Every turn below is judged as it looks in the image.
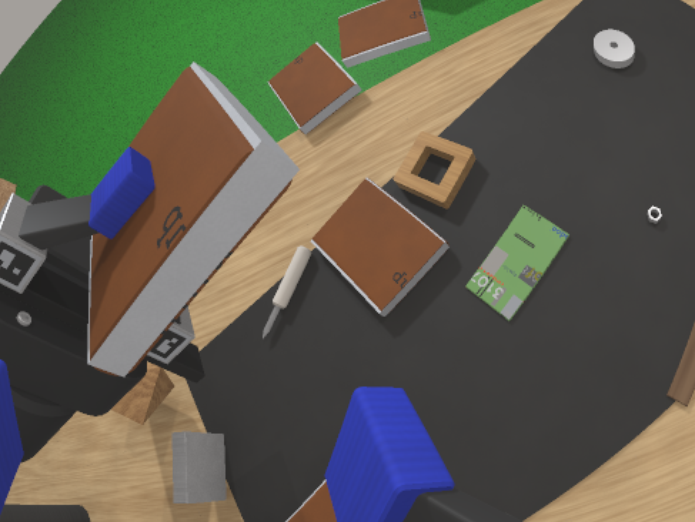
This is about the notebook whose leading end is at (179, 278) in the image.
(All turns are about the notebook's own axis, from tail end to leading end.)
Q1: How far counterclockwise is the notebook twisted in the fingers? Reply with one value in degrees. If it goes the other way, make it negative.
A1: 4.8
